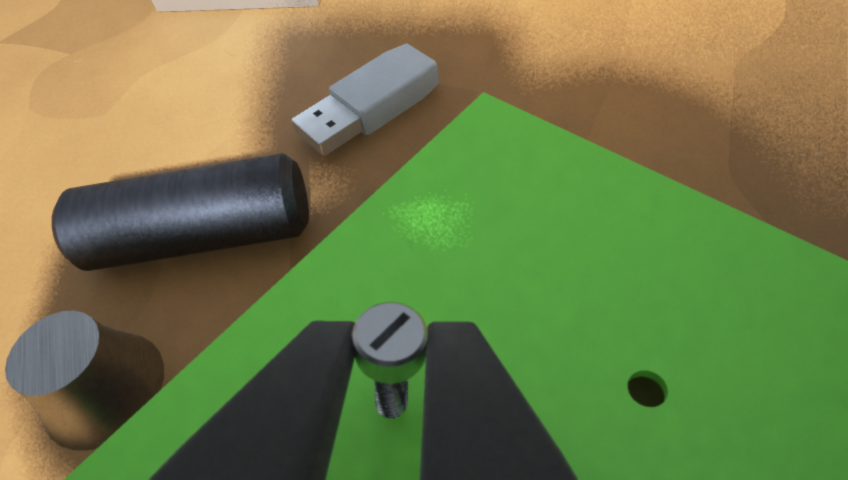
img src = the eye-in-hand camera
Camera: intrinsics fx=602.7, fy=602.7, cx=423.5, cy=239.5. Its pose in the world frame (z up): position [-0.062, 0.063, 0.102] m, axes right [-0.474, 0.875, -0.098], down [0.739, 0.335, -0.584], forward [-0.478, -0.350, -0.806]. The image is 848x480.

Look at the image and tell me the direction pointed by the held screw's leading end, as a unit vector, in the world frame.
[0.13, -0.08, -0.99]

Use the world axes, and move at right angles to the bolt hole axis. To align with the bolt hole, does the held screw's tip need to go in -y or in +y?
+y

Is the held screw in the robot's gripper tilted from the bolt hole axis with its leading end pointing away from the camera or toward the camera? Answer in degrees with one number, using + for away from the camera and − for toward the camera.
-5

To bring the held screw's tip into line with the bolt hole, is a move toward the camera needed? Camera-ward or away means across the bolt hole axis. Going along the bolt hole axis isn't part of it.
No

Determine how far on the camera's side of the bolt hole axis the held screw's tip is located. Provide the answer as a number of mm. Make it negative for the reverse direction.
8.2

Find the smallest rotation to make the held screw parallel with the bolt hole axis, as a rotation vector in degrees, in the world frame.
[5, 7, 0]

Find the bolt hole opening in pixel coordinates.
(647, 388)

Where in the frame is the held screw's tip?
(391, 404)

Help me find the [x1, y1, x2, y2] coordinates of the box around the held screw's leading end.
[375, 389, 407, 419]

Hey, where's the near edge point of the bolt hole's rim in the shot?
(648, 407)

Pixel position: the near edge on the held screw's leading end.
(388, 418)

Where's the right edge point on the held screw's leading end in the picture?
(407, 406)

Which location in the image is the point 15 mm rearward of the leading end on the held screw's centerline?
(390, 355)

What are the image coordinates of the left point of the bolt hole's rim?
(627, 386)

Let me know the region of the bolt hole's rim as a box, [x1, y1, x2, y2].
[627, 370, 667, 407]

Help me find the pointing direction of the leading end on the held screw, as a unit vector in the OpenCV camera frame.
[-0.03, 0.64, 0.76]

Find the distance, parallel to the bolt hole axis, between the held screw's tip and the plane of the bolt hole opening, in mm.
2.1 mm

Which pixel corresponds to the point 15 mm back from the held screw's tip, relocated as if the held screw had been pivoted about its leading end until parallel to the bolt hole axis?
(375, 362)

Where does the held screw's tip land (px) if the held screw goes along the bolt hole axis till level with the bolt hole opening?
(393, 409)
